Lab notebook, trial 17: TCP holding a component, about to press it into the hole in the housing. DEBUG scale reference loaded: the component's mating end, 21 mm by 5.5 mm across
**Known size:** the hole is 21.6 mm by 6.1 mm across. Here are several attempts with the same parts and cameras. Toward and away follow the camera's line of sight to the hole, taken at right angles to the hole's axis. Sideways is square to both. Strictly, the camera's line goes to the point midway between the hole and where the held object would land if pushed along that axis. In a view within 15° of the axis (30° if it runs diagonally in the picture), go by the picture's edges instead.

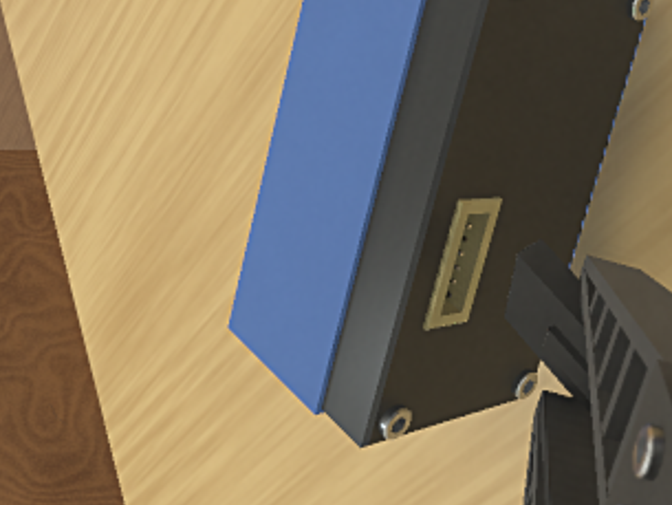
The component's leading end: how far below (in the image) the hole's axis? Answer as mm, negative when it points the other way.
-3.6
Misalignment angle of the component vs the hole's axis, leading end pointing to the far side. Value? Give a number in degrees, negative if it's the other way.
-14
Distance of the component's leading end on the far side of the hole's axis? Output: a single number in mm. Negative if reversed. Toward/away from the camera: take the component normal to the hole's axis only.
-3.5
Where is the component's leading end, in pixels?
[521, 278]
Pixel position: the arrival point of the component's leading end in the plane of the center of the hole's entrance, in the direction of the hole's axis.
[466, 242]

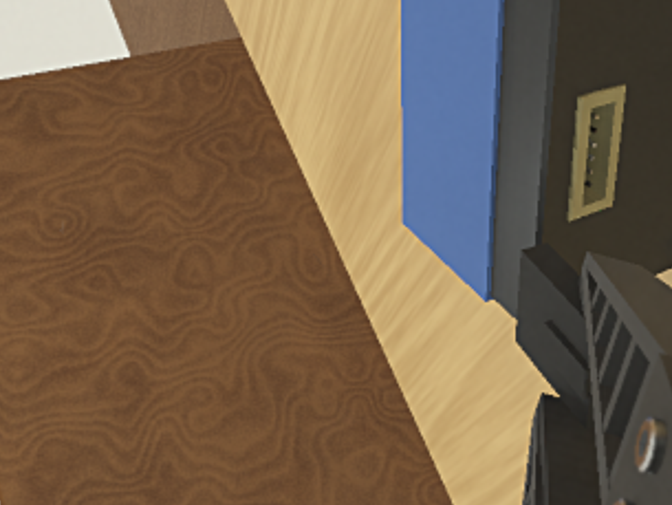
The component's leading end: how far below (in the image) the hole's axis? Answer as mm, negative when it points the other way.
+28.6
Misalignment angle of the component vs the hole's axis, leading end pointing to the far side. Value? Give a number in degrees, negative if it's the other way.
+5
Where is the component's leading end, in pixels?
[529, 291]
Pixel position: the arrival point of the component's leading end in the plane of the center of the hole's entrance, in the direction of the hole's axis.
[514, 278]

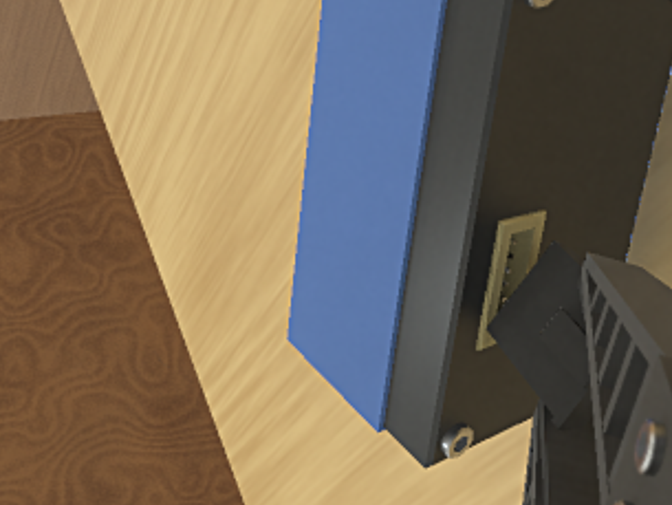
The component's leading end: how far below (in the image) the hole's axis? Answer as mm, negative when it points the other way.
-0.7
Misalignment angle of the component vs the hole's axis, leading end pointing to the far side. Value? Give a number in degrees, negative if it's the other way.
+4
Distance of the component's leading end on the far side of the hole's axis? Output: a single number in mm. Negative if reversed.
+1.7
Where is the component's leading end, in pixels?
[527, 287]
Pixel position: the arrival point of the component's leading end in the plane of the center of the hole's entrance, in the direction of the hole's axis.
[520, 281]

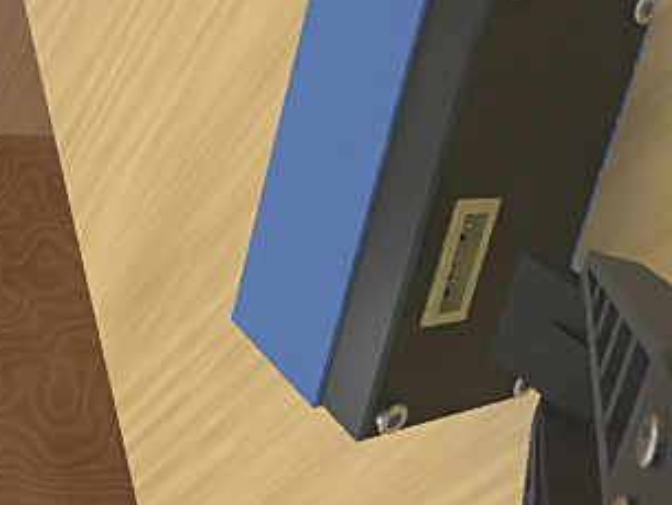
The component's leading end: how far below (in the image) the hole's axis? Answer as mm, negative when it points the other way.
0.0
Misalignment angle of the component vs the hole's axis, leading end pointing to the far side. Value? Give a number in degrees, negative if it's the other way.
0
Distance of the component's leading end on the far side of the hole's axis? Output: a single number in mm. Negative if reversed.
0.0
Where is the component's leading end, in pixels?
[515, 301]
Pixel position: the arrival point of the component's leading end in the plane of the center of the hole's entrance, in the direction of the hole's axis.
[463, 263]

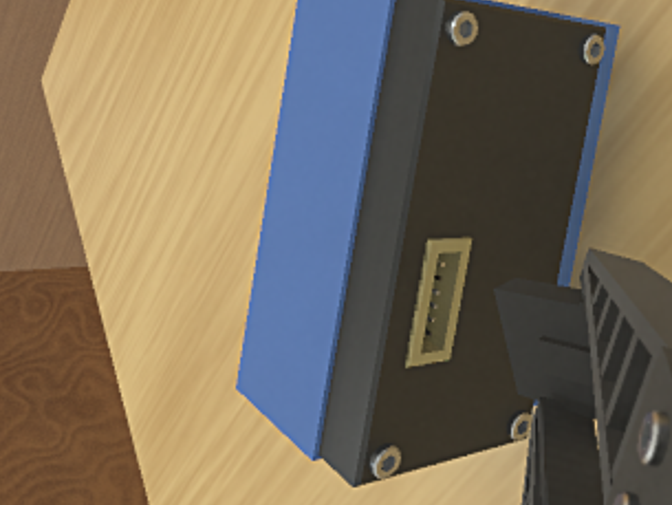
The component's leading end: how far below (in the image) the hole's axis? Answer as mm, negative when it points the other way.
-1.7
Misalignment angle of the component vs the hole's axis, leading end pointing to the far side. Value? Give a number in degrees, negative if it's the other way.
+10
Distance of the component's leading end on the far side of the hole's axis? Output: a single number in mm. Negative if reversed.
-1.2
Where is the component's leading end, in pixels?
[515, 335]
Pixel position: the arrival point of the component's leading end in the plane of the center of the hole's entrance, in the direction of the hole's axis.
[441, 293]
